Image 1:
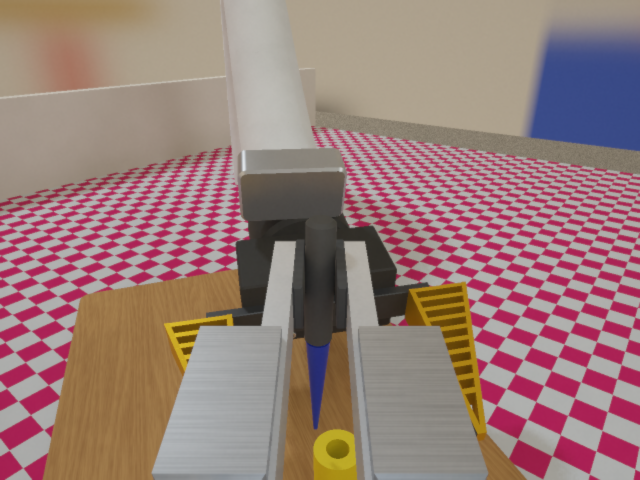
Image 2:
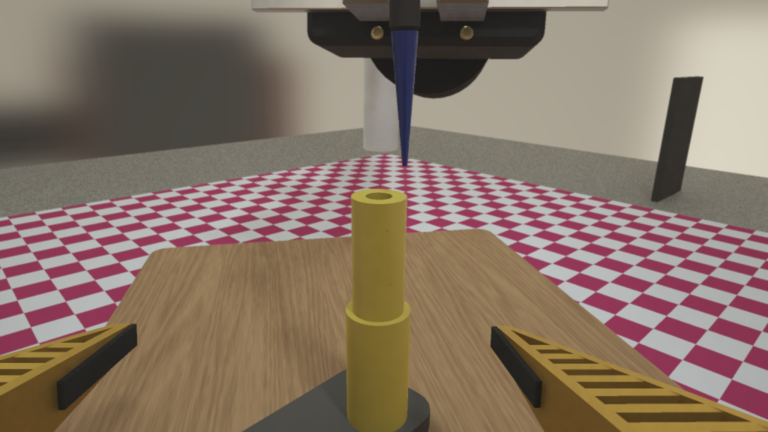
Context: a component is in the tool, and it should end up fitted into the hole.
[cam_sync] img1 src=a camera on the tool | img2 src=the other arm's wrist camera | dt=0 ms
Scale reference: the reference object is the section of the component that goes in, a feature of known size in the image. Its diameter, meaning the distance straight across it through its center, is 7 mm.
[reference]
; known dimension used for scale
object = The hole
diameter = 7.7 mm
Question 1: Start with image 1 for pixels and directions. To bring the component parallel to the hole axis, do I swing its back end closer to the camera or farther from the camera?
Farther
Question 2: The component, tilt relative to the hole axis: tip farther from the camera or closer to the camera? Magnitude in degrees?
1.6 degrees farther
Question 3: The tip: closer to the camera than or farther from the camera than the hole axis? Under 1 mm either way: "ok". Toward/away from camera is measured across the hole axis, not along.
ok
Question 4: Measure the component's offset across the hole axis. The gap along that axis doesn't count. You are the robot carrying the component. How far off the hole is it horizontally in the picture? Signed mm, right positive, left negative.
-7.1 mm
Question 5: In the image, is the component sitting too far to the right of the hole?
No
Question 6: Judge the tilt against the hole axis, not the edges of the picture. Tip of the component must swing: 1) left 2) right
2
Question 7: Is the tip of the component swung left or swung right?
It's swung left.
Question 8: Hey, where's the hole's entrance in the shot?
(337, 448)
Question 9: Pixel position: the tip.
(315, 427)
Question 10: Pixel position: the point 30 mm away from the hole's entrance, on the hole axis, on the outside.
(339, 376)
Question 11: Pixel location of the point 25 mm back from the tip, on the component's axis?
(317, 366)
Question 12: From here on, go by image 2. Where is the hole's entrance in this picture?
(379, 196)
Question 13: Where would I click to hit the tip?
(404, 166)
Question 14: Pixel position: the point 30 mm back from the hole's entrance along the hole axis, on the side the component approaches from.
(379, 86)
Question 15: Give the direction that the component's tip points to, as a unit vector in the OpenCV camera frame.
[0.01, 0.96, 0.28]
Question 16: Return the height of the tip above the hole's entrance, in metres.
0.0090
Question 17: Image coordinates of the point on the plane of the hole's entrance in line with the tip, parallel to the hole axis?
(404, 197)
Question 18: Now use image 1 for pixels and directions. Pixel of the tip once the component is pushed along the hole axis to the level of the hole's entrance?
(315, 448)
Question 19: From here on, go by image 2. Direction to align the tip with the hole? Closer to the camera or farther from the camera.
Farther
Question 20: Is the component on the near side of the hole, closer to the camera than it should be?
Yes
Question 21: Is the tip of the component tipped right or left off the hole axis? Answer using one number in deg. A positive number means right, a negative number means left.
1.4
